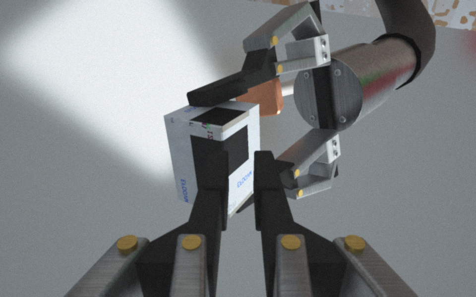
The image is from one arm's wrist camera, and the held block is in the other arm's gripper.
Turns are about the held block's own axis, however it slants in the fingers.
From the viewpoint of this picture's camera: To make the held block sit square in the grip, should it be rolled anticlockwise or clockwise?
Anticlockwise
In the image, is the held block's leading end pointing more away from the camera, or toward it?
Toward
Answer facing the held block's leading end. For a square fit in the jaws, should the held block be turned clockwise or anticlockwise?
Anticlockwise
